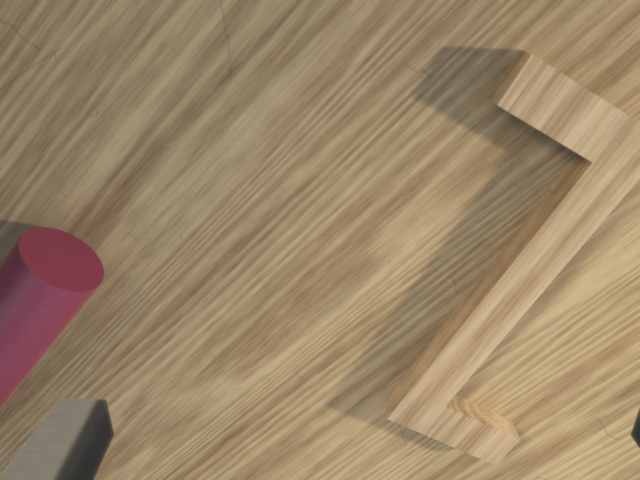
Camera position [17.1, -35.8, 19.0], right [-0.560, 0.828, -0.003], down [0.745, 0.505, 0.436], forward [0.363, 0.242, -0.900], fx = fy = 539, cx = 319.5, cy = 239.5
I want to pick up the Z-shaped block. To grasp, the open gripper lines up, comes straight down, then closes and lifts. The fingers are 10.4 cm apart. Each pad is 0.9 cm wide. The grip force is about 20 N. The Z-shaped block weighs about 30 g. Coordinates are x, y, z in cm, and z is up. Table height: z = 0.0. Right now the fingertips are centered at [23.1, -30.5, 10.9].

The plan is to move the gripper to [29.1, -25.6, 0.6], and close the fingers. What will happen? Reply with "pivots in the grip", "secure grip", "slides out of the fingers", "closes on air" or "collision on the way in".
secure grip
